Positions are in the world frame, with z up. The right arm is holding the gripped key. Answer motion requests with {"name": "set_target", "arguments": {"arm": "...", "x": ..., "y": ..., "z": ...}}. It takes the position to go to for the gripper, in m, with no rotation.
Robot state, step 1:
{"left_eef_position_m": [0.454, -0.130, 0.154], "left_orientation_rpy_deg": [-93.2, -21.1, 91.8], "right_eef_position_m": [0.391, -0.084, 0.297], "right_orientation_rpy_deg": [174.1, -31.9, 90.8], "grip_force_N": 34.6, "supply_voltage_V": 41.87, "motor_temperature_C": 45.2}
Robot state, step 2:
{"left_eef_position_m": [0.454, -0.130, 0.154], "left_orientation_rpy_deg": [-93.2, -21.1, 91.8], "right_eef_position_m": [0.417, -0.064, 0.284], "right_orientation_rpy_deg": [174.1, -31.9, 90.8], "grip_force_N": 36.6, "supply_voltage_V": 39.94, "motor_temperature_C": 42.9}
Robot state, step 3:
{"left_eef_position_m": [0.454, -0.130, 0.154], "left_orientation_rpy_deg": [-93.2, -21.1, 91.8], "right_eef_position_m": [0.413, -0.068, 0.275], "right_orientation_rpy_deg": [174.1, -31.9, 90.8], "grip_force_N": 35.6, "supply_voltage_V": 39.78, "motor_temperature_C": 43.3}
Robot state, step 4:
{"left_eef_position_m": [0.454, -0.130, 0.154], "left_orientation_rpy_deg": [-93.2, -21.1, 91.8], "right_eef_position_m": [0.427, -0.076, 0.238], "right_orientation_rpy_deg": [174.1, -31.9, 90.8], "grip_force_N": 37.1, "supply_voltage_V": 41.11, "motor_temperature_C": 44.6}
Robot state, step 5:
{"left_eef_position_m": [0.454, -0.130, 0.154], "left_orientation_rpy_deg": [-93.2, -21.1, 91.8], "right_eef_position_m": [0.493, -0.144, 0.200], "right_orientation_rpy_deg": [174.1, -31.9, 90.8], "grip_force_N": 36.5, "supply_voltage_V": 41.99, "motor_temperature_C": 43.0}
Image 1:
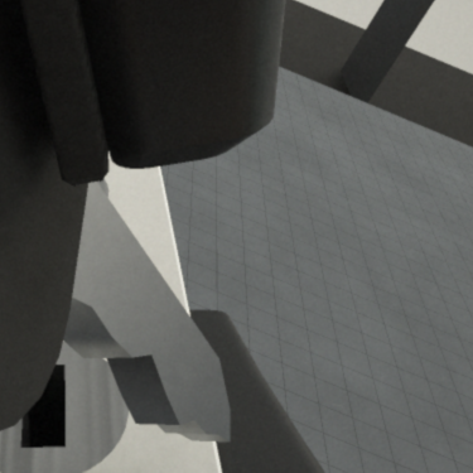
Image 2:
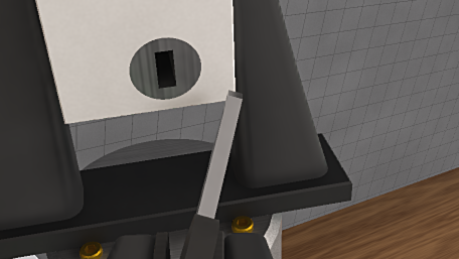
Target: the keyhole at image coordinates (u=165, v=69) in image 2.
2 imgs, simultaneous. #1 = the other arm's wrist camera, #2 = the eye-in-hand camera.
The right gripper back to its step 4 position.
{"name": "set_target", "arguments": {"arm": "right", "x": 0.427, "y": -0.076, "z": 0.238}}
